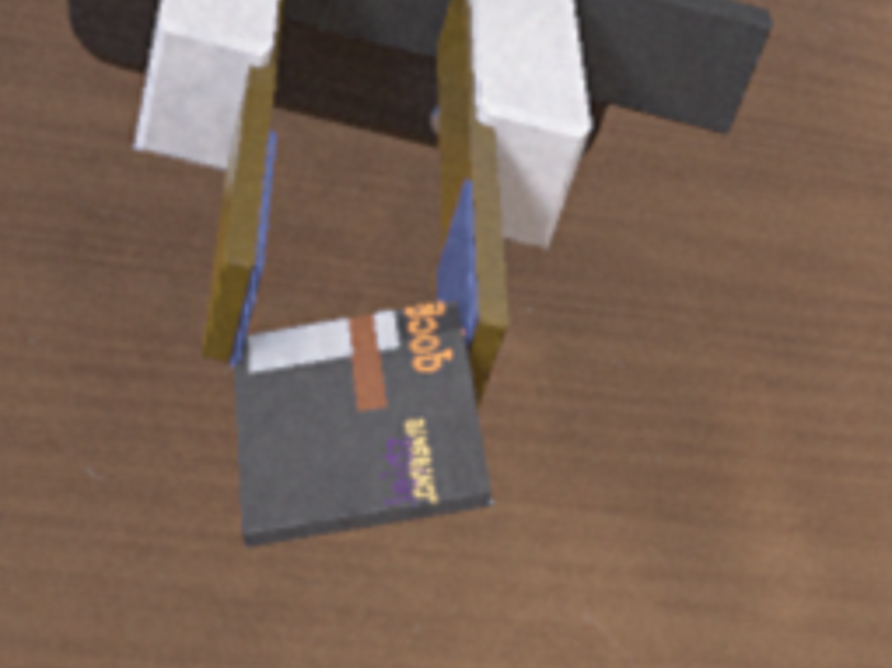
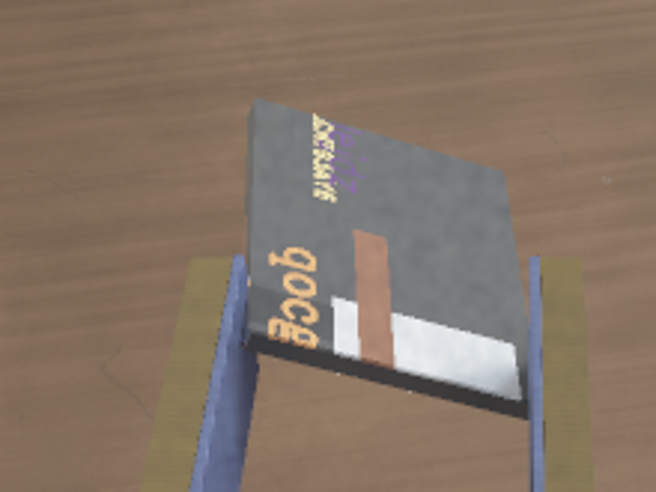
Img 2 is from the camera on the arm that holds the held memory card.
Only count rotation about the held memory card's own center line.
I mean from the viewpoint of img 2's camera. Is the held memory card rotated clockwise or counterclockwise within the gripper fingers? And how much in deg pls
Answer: 23 degrees clockwise
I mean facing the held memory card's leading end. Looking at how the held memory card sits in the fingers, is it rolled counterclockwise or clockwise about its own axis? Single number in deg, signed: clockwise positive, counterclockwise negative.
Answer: -23
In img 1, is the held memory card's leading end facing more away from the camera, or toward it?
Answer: Toward
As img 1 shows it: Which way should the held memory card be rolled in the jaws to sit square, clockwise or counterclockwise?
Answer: Clockwise
